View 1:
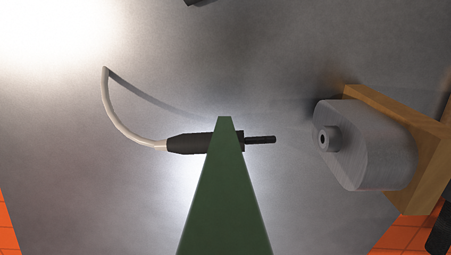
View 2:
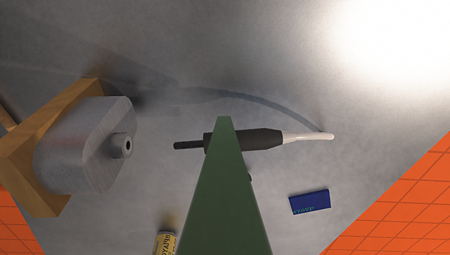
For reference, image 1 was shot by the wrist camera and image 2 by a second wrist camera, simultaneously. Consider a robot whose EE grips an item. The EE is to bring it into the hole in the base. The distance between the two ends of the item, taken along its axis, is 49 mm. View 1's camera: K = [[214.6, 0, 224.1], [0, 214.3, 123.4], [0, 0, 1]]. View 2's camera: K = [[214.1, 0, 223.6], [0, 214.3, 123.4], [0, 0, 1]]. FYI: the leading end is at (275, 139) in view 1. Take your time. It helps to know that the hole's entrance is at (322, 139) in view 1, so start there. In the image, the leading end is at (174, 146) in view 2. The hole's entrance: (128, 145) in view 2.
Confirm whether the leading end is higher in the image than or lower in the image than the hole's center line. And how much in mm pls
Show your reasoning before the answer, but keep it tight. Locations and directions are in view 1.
Leading end at (275, 139), hole at (322, 139)
Gap along the axis ≈ 21.1 mm
Pushed straight in, it lands at (323, 138)
Its miss has a component of 0.3 px up in the image
Scale that way ≈ 2.25 px/mm
Offset = 0.3 / 2.25 = 0.1 mm
=> 0.1 mm higher

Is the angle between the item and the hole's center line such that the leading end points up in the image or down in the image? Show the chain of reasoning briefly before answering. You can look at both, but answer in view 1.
Leading end at (275, 139)
30 mm back along its center line: (208, 142)
If it were straight, that would be at (208, 140)
The difference has a component of 2.8 px down in the image
At about 2.22 px/mm, that's 2.8 / 2.22 = 1.3 mm
Its rear end leans asin(1.3 / 30) = 2° that way, so its leading end points up in the image
=> Up

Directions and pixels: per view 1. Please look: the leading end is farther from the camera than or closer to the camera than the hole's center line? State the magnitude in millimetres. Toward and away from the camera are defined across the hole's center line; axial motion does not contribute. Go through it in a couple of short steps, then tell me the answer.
View 1: leading end at (275, 139), hole at (322, 139)
View 2: leading end at (174, 146), hole at (128, 145)
Let g be the gap along the axis, d the offset away from view 1's camera, and s the offset downward in view 1
s ≈ -0.1 mm
In view 1 it looks 19.0 mm out along the axis: 0.92 g + 0.4 d = 19.0
In view 2 it looks 0.6 mm across the axis (down is positive): -0.95 d - 0.31 s = 0.6
Solving: g = 20.9 mm, d = -0.6 mm
=> 0.6 mm closer

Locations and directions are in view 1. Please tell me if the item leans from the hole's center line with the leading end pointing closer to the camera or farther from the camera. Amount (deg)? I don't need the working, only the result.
3° closer

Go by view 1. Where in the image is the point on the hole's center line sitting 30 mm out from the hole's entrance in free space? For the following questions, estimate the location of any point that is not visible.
(255, 139)

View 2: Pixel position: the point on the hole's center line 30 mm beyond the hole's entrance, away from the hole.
(193, 144)

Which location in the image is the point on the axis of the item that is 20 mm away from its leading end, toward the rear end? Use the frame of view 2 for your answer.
(217, 142)

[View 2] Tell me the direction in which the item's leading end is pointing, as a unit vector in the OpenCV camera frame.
[-1.00, 0.08, 0.02]

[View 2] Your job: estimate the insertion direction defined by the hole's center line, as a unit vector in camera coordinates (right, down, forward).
[-1.00, 0.02, 0.00]

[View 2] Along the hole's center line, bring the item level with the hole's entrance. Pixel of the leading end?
(127, 146)
